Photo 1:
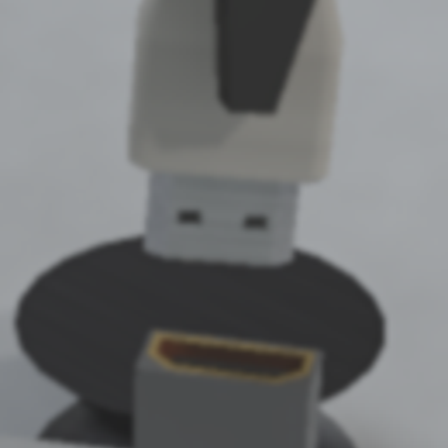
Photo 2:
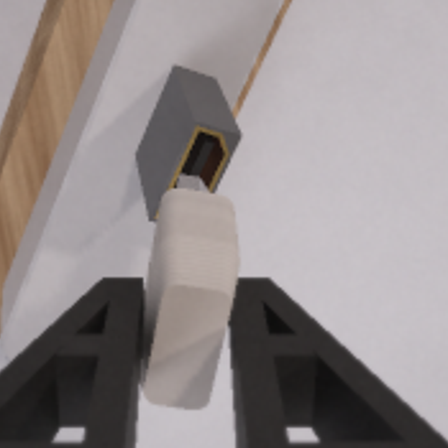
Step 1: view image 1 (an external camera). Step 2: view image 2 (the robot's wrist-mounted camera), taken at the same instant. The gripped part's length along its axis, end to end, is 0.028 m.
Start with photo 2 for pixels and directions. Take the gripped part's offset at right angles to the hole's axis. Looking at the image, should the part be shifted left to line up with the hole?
No
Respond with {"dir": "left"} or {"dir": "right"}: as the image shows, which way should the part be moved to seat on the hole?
{"dir": "right"}
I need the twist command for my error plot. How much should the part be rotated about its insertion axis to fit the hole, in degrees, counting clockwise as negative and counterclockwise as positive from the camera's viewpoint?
-12°
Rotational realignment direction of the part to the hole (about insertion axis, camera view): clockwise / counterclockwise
clockwise
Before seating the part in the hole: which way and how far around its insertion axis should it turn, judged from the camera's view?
clockwise 12°
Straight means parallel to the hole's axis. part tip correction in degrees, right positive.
-7
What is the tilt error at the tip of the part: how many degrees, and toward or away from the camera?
7° away from the camera
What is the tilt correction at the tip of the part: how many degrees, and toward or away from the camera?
7° toward the camera
